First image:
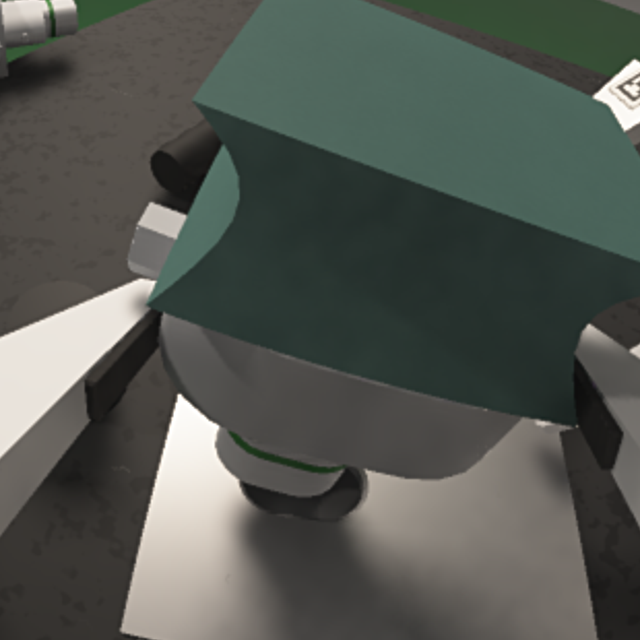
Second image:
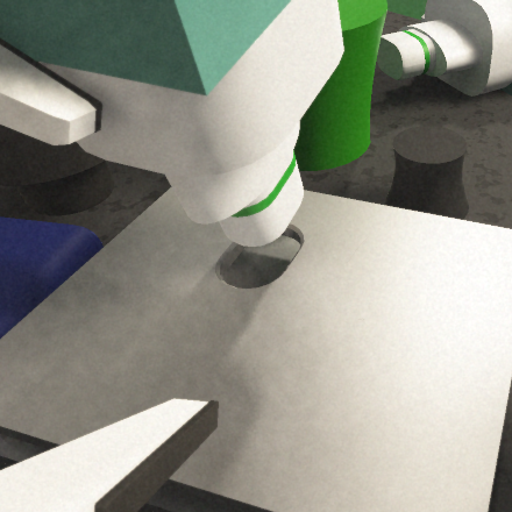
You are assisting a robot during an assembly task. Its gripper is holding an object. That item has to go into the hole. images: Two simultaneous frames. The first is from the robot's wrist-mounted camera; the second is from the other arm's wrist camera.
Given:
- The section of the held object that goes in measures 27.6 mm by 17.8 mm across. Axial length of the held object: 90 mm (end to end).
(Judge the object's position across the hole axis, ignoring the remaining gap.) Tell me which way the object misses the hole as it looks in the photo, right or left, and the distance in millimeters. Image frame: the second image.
Right, 3.7 millimeters
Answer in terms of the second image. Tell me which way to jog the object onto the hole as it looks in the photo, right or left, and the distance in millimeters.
Left, 3.7 millimeters
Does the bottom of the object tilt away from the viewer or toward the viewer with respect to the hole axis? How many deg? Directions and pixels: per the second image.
10° away
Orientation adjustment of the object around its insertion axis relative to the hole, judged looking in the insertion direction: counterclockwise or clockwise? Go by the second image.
counterclockwise
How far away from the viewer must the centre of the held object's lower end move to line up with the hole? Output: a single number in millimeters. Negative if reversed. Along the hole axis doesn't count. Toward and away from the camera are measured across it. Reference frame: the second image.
-5.5
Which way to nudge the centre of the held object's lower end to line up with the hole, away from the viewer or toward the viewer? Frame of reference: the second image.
toward
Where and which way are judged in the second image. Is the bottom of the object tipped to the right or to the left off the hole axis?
right
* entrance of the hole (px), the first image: (303, 480)
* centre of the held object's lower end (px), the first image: (276, 456)
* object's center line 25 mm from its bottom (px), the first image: (310, 396)
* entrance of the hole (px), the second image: (261, 252)
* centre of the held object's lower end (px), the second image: (265, 210)
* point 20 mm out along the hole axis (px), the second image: (247, 193)
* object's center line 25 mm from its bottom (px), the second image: (239, 140)
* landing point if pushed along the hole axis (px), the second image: (271, 238)
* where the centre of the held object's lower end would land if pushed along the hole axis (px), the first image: (274, 476)
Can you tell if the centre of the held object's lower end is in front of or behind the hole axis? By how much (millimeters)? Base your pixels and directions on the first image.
0.4 mm in front
